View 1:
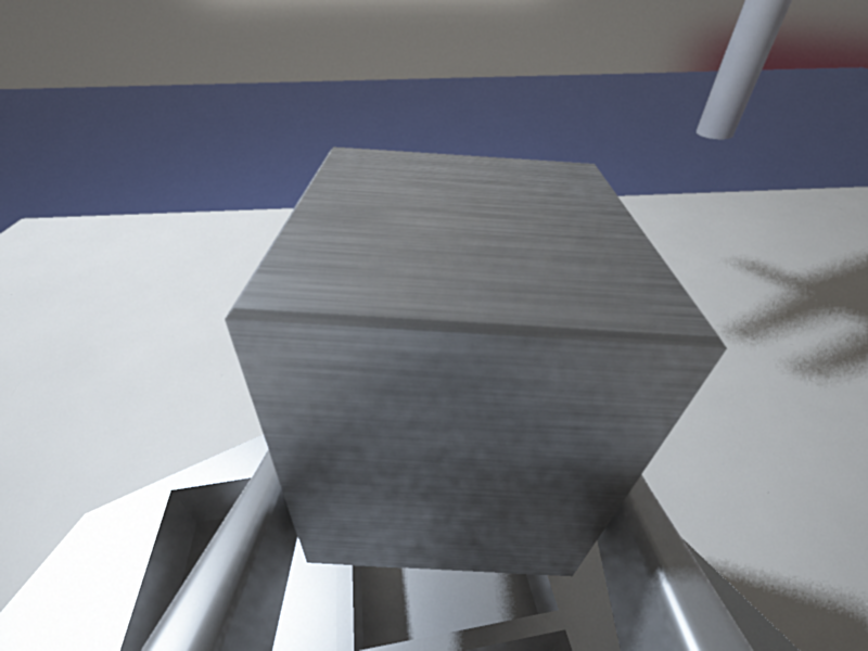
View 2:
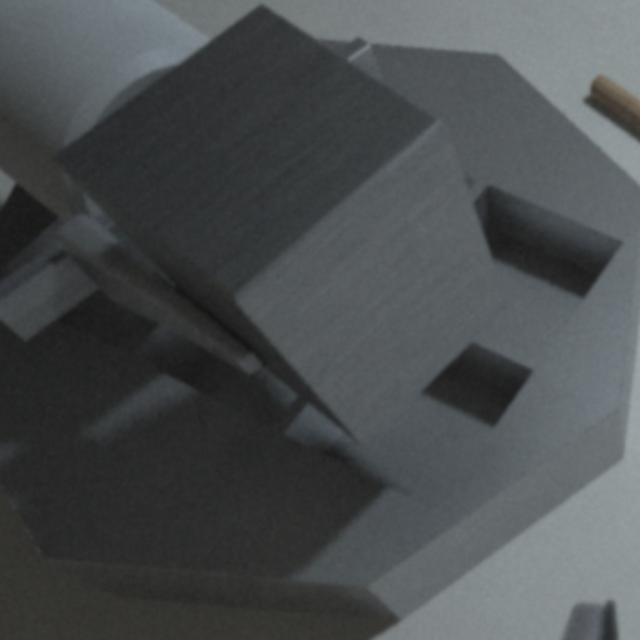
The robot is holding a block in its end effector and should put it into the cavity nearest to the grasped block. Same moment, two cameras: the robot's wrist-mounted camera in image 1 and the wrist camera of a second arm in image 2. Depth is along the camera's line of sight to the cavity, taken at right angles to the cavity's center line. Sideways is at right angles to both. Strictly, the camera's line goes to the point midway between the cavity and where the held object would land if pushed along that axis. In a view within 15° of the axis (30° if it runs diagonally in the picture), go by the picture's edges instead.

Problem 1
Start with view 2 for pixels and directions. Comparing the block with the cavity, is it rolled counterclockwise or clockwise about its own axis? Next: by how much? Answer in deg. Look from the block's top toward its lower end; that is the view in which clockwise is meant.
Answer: clockwise, 11.0°

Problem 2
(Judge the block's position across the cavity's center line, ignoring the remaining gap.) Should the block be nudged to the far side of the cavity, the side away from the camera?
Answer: No

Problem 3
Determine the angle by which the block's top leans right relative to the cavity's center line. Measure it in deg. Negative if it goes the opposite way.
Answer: -3.2

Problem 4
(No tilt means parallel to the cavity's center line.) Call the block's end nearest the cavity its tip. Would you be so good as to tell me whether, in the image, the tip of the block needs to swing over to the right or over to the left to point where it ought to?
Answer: It needs to swing 3.2° over to the left.

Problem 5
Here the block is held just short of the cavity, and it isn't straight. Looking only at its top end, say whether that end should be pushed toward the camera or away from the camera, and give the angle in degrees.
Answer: Away from the camera, 1.8°

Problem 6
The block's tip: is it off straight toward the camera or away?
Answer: Away, by 1.8°.
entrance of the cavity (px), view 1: (440, 526)
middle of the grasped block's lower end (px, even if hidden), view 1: (441, 455)
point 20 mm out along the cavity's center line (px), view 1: (440, 497)
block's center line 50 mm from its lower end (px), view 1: (458, 310)
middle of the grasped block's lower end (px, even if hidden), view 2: (367, 321)
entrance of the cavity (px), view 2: (411, 401)
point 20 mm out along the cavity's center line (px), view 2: (394, 369)
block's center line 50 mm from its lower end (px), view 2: (291, 203)
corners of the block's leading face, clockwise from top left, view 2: (228, 336), (370, 212), (504, 307), (365, 444)
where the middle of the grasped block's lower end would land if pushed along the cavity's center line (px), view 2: (409, 400)
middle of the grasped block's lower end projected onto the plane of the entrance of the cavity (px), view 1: (441, 529)

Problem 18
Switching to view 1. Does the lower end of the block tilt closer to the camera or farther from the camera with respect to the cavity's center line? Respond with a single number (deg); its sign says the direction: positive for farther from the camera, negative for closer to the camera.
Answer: -0.5

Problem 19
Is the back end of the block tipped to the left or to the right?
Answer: right

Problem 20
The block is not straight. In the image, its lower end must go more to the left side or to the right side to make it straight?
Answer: right
